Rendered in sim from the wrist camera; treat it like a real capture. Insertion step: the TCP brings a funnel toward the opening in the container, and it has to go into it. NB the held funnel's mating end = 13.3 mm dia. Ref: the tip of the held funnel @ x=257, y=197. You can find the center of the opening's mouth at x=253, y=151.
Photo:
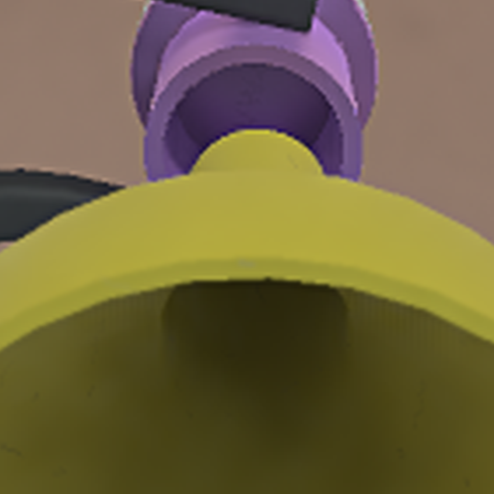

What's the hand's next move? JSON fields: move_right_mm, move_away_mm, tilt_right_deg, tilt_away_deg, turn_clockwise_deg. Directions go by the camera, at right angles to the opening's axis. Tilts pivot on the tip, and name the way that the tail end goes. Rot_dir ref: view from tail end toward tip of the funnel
{"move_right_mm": -0.3, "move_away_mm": -0.1, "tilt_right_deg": 0, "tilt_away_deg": 0, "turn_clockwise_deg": 0}
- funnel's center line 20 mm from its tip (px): x=255, y=306
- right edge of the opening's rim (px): x=344, y=151
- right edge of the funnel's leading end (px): x=327, y=197
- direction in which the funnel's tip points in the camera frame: [-0.01, -0.16, 0.99]
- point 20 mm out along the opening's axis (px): x=252, y=240
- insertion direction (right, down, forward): [-0.02, -0.16, 0.99]
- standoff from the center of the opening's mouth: 11.0 mm
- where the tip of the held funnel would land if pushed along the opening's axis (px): x=257, y=152
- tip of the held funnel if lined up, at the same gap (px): x=253, y=196
